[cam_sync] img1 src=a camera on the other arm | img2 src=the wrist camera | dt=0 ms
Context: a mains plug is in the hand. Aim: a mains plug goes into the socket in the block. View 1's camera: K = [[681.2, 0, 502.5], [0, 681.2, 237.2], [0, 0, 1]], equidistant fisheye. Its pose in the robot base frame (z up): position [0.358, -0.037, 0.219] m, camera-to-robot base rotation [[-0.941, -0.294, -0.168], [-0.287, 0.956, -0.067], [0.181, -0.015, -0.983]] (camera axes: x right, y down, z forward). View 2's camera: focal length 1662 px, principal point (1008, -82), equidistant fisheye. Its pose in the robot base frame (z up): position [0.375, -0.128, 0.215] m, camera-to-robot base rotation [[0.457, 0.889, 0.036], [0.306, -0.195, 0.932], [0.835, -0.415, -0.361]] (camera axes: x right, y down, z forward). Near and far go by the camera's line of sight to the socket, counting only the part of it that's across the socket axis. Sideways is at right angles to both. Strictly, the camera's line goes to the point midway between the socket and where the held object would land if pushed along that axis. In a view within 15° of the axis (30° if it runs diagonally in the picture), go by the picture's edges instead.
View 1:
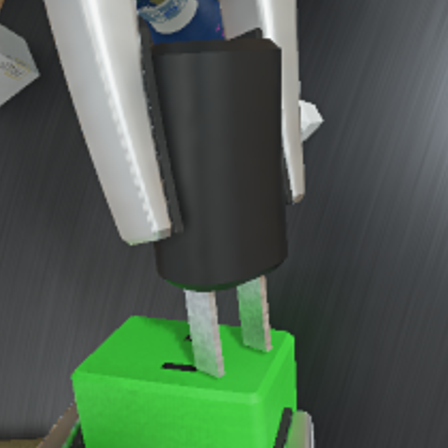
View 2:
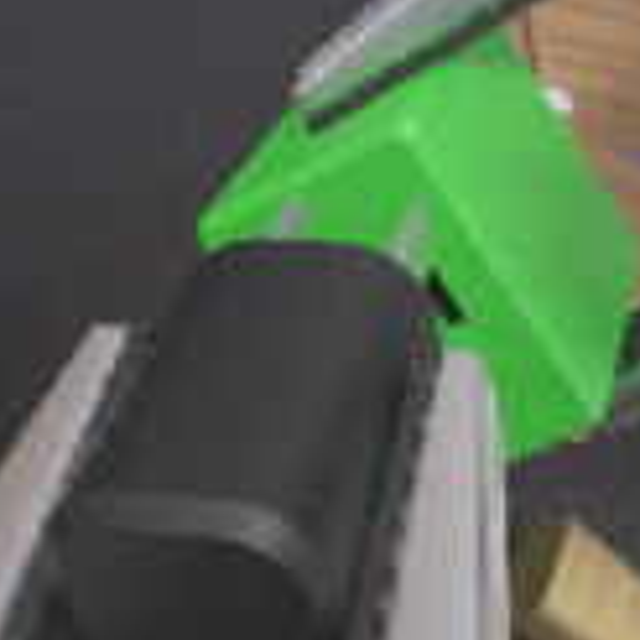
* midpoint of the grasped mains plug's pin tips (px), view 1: (234, 360)
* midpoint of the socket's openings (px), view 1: (191, 352)
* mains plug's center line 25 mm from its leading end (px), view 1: (220, 230)
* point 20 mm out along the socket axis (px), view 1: (184, 255)
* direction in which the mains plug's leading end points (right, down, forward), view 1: [-0.03, 0.96, 0.28]
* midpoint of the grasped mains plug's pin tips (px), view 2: (363, 227)
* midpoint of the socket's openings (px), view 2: (391, 319)
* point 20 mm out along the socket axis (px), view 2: (339, 422)
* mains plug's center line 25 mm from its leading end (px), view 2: (297, 366)
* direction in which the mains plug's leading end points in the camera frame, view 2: [-0.11, -0.32, 0.94]
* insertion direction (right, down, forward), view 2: [-0.08, -0.27, 0.96]
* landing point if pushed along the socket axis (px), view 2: (367, 220)
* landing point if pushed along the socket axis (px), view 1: (235, 368)
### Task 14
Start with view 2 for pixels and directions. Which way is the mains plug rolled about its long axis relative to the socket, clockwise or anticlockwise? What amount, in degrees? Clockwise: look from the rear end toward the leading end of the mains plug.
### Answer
28 degrees clockwise
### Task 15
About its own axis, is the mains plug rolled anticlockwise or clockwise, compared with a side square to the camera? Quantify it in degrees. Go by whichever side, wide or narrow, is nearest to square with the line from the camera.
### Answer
29 degrees anticlockwise
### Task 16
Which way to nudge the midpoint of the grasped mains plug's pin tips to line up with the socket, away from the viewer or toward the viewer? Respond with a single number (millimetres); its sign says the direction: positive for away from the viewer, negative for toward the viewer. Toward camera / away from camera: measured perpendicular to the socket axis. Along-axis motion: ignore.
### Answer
9.0
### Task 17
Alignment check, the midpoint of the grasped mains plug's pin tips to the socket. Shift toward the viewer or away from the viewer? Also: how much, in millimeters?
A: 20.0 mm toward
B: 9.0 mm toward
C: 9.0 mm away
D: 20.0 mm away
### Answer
C
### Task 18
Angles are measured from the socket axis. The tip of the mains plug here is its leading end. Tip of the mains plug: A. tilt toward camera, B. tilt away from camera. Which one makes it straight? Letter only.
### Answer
B
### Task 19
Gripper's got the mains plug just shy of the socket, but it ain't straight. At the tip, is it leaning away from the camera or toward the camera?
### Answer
Toward
